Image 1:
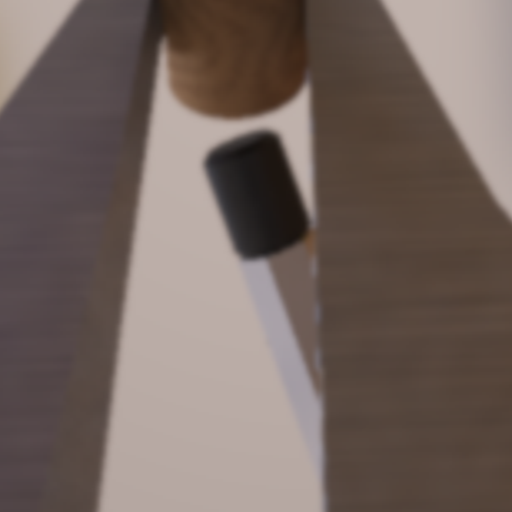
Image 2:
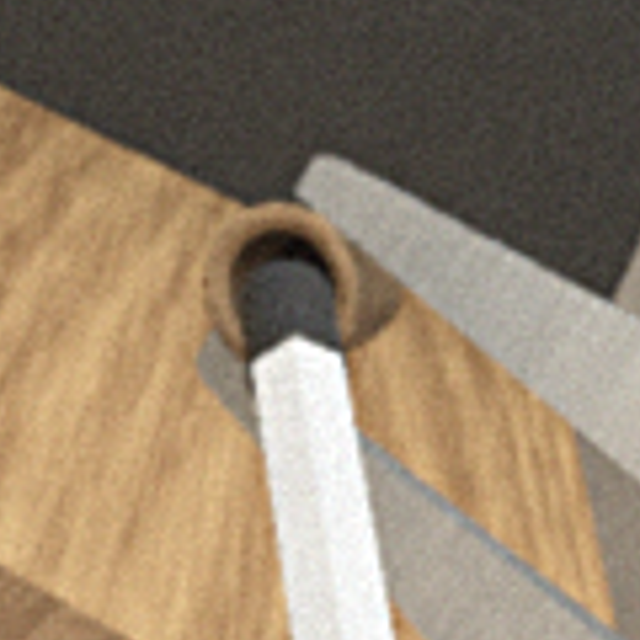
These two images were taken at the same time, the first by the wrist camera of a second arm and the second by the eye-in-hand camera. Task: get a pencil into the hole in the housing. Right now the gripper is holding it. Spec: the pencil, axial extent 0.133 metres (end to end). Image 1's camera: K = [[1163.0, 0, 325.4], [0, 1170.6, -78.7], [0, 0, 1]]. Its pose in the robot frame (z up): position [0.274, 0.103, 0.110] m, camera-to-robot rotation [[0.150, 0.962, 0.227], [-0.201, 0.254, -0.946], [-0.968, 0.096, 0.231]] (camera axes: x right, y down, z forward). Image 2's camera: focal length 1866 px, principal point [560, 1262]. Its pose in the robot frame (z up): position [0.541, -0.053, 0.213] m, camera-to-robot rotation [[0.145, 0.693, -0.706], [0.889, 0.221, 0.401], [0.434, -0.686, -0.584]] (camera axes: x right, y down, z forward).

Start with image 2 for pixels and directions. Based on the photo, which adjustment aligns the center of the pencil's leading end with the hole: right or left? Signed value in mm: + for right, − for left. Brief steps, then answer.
Leading end at [285, 301], hole at [280, 292]
Gap along the axis ≈ 8.3 mm
Pushed straight in, it lands at [295, 298]
Its miss has a component of 14.2 px right
Scale that way ≈ 9.28 px/mm
Offset = 14.2 / 9.28 = 1.5 mm
So: -1.5
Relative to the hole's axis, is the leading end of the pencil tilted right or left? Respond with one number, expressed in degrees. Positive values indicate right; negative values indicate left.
-10
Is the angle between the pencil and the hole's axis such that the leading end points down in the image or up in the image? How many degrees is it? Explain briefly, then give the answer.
Leading end at [285, 301]
30 mm back along its center line: [317, 494]
If it were straight, that would be at [242, 311]
The difference has a component of 187.6 px down in the image
At about 11.82 px/mm, that's 187.6 / 11.82 = 15.9 mm
Its tail end leans asin(15.9 / 30) = 32° that way, so its leading end points up in the image
So: Up, 32°
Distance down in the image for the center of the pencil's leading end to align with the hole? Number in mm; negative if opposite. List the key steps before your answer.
Leading end at [285, 301], hole at [280, 292]
Gap along the axis ≈ 8.3 mm
Pushed straight in, it lands at [295, 298]
Its miss has a component of 6.7 px down in the image
Scale that way ≈ 10.47 px/mm
Offset = 6.7 / 10.47 = 0.6 mm
So: -0.6
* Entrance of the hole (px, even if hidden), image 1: [238, 77]
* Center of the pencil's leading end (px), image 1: [238, 141]
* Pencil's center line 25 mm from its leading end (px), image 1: [309, 333]
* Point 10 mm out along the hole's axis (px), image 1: [242, 143]
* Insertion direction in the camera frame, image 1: [-0.02, -0.87, -0.49]
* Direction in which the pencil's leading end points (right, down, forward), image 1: [-0.35, -0.94, -0.02]
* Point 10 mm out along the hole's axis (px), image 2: [268, 294]
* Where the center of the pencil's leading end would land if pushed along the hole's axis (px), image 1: [234, 86]
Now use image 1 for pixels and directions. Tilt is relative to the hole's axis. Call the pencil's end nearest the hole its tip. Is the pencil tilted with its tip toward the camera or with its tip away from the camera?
It's tilted 30° with its tip away from the camera.
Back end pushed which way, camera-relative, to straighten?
Away from the camera.
